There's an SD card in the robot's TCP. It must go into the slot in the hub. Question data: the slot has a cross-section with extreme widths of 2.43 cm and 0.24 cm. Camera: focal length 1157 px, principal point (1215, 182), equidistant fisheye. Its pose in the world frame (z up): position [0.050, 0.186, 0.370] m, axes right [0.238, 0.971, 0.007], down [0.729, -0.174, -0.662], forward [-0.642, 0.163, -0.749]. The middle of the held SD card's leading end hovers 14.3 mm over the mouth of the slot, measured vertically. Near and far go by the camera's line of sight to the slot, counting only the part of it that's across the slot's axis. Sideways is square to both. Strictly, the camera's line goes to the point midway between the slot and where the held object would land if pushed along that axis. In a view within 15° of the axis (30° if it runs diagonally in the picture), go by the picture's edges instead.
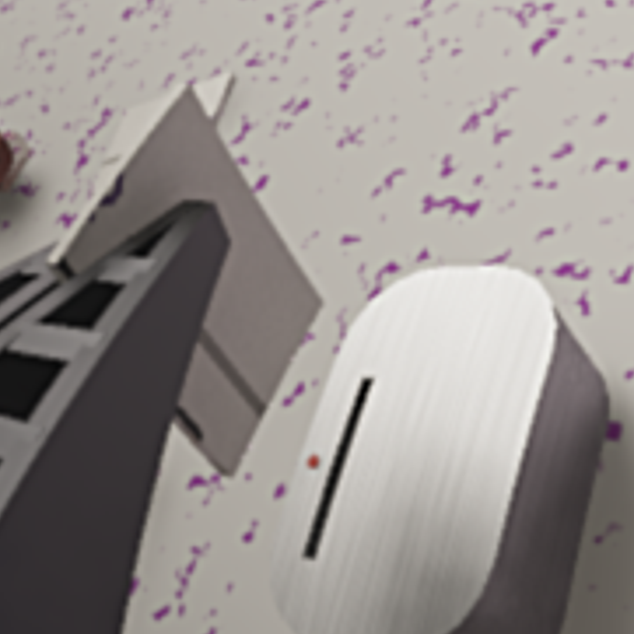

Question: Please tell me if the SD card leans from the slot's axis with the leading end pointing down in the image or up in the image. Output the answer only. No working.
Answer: Down
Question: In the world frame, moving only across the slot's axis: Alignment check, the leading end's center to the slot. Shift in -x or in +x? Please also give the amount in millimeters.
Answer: +x, 1.4 mm
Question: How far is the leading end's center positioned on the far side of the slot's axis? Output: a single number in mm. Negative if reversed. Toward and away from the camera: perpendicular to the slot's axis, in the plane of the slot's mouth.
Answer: +0.6
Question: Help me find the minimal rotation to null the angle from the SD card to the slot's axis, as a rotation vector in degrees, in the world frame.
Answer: [2, 4, 0]
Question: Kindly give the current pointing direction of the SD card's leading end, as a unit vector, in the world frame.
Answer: [0.08, -0.04, -1.00]
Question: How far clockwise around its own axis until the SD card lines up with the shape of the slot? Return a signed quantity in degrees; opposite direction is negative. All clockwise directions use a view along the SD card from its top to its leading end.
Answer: -3
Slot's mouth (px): (337, 464)
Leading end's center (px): (273, 387)
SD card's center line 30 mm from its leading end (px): (128, 183)
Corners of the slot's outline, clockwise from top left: (361, 376), (376, 377), (315, 560), (301, 558)
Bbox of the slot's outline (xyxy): [301, 376, 376, 560]
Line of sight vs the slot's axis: 48°
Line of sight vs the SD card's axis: 53°
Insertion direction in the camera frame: [-0.01, 0.66, 0.75]
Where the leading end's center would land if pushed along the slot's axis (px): (341, 454)
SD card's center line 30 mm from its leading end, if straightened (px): (110, 203)
